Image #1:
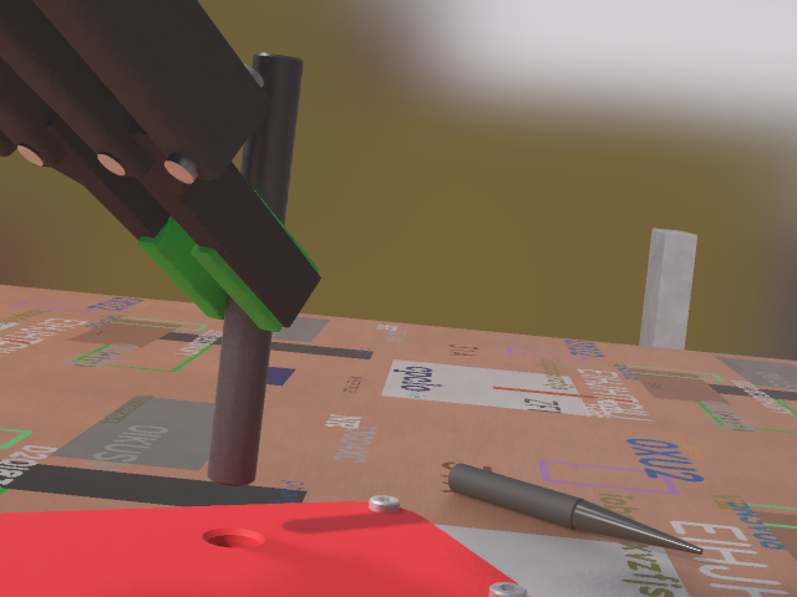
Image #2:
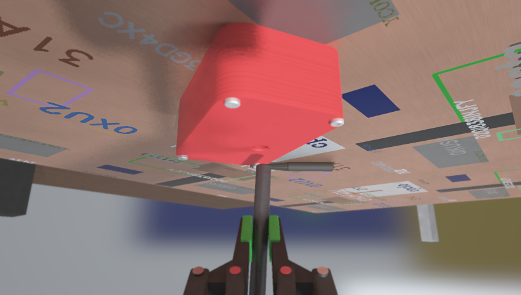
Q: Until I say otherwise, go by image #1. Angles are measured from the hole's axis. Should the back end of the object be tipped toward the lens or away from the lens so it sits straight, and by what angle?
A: Away from the lens, 2°
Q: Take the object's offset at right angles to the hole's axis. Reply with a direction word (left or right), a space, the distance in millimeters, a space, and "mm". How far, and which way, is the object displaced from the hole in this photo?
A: left 1 mm
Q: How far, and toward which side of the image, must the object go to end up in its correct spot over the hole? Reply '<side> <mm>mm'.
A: right 1mm
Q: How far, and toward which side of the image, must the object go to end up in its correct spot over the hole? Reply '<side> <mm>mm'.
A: right 1mm
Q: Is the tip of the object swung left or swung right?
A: It's swung left.
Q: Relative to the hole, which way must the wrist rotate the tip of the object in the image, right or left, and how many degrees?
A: Right, 2 degrees
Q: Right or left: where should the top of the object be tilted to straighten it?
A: left
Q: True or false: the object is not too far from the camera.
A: False
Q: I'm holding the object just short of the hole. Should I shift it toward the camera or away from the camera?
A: I should shift it toward the camera.
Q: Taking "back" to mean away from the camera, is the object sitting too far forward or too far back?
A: too far back
